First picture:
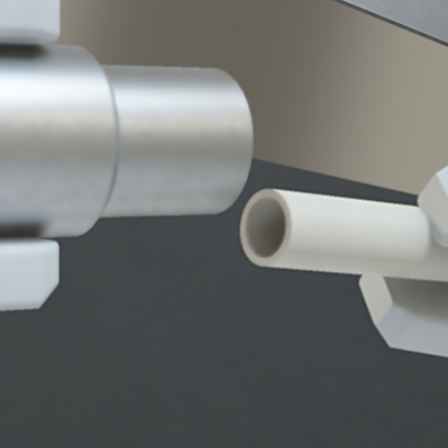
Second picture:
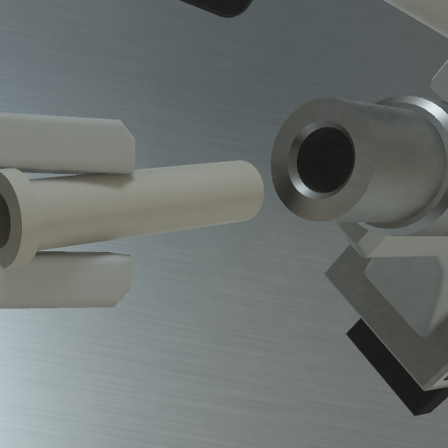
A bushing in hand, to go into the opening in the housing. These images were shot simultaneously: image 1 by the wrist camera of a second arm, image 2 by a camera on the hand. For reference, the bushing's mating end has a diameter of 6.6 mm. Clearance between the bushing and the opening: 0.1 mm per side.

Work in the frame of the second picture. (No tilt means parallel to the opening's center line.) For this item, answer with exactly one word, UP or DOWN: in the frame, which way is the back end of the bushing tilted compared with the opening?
DOWN
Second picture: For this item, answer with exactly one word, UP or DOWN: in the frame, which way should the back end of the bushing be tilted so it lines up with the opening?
UP
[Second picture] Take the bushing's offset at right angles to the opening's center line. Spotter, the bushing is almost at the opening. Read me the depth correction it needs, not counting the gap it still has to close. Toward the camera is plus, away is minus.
+7.2 mm
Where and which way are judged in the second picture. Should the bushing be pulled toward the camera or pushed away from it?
pulled
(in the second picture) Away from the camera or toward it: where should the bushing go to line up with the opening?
Toward it
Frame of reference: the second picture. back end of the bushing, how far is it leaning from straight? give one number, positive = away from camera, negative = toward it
+2°
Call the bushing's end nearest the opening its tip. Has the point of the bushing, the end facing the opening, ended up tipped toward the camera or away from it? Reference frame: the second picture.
Toward the camera
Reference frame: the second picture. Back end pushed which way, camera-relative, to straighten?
Toward the camera.
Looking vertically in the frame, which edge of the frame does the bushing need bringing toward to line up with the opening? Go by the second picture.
The top edge
